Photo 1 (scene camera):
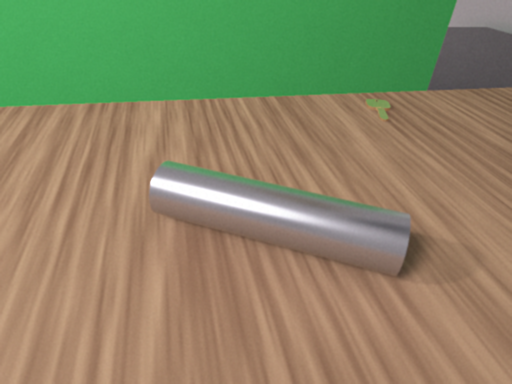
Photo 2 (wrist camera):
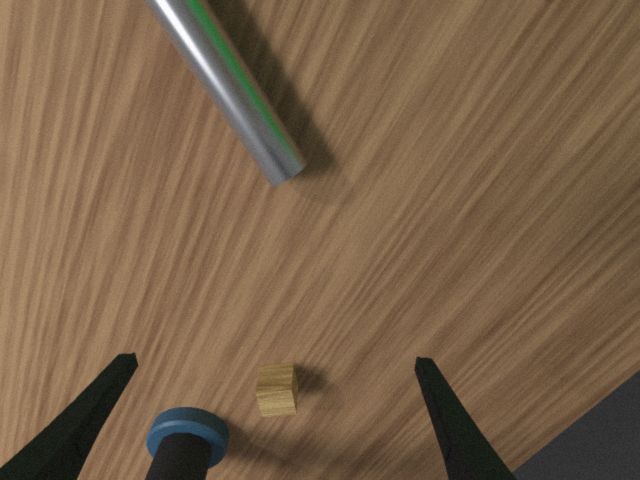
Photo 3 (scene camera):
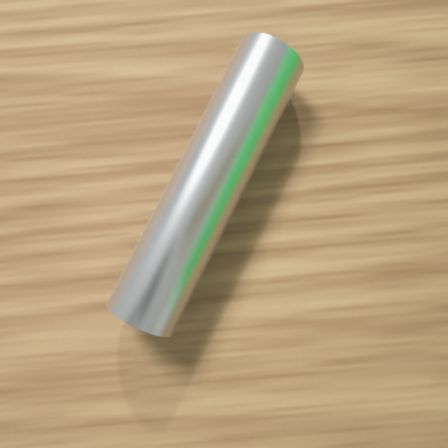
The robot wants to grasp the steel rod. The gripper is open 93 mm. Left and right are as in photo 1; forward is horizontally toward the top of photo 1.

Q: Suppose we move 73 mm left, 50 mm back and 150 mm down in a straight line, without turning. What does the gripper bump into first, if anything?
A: Nothing
